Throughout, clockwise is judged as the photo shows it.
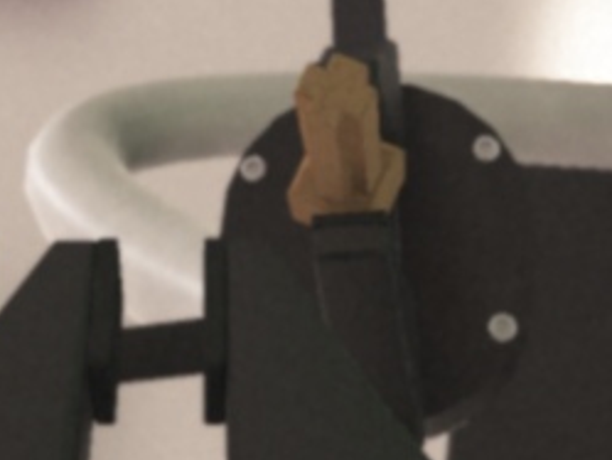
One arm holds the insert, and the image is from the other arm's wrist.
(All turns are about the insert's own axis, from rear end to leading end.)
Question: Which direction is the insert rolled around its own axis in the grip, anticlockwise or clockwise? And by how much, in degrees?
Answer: clockwise, 27°

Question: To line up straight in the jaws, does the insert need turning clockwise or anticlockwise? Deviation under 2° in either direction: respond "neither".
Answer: anticlockwise
